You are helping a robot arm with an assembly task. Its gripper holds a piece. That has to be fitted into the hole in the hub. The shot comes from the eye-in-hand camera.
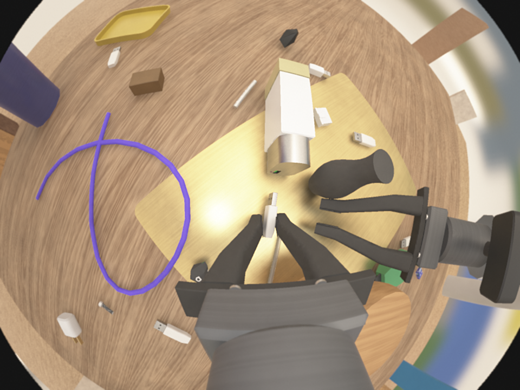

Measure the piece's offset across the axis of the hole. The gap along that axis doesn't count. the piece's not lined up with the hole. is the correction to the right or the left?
to the right
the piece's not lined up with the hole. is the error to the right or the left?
to the left
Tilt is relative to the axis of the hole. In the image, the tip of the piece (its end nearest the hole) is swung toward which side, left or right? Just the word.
right
